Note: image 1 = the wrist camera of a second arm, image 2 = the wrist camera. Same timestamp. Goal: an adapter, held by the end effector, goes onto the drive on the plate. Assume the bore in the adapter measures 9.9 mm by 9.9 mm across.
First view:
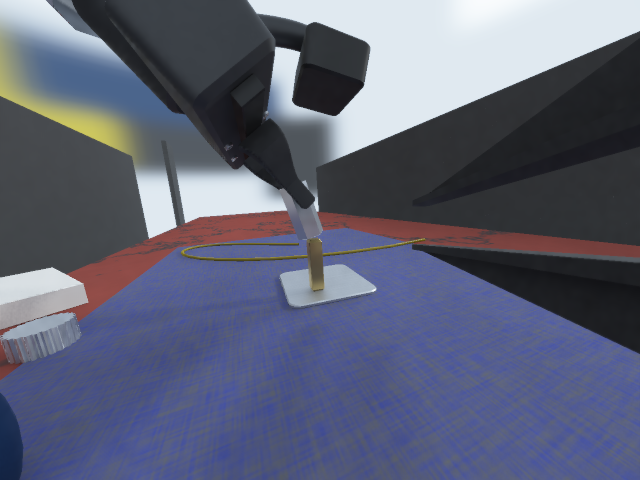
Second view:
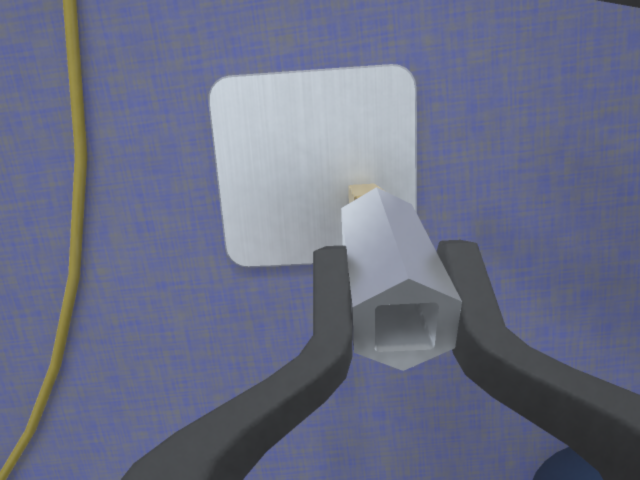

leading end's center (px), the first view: (311, 235)
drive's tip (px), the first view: (313, 238)
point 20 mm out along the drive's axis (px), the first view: (311, 211)
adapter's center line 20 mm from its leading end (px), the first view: (301, 209)
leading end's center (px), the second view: (376, 223)
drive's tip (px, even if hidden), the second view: (373, 214)
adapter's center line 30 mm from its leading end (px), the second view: (397, 300)
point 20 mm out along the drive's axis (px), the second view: (384, 230)
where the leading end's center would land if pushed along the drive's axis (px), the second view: (374, 221)
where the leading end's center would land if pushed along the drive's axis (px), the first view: (311, 238)
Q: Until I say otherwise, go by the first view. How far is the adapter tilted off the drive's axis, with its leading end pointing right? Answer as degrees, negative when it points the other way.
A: +16
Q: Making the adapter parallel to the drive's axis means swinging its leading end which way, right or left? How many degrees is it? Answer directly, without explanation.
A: left, 16 deg
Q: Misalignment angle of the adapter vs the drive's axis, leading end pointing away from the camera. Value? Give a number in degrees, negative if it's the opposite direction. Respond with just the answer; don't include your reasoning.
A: +5
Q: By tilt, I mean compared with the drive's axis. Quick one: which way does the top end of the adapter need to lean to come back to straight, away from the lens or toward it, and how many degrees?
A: Away from the lens, 5°
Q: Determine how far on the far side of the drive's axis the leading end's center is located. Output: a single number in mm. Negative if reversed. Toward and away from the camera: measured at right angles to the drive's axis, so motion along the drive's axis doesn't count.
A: -1
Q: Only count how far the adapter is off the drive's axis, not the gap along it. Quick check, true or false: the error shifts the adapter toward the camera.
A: True
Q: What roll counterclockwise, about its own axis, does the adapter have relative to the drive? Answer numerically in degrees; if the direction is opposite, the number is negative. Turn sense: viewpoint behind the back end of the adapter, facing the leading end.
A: 0
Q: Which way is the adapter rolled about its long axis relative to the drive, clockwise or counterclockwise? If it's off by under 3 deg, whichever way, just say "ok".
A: ok
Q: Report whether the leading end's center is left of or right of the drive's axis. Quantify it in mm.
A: left, 2 mm
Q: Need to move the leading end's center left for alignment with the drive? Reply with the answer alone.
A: no
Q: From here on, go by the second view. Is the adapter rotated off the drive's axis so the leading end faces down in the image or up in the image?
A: up
